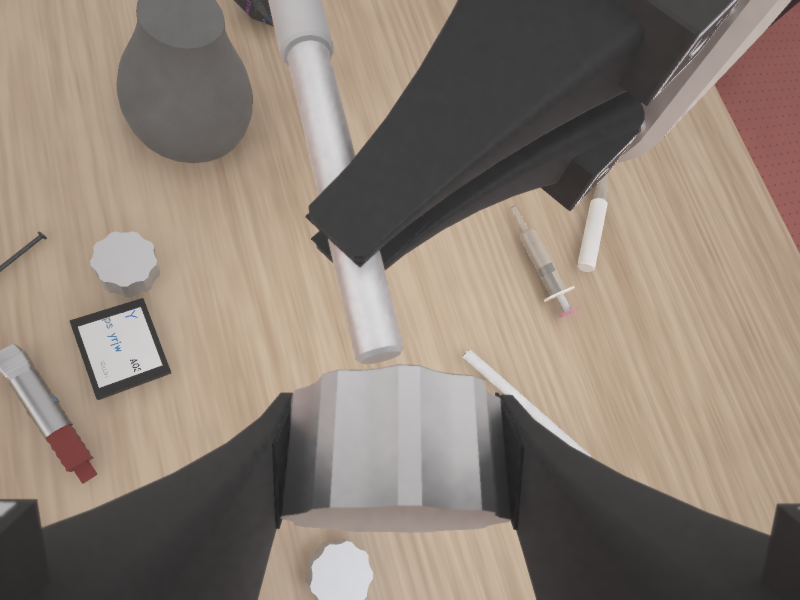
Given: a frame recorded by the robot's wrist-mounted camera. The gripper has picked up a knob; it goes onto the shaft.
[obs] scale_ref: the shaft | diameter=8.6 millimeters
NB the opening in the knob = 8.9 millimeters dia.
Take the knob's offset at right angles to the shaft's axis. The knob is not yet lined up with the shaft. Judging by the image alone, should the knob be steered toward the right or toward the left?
Toward the left
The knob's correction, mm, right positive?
-0.8 mm
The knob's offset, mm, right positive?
0.8 mm
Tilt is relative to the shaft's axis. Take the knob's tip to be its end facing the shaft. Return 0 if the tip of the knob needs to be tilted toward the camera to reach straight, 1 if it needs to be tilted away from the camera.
0
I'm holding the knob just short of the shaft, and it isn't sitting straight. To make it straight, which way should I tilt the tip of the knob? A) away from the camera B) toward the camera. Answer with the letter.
B
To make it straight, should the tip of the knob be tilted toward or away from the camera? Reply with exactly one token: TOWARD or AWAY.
TOWARD
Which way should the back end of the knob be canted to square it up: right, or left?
It should be canted right.
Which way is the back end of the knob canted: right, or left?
It's canted left.
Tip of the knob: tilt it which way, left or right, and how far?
14° to the left
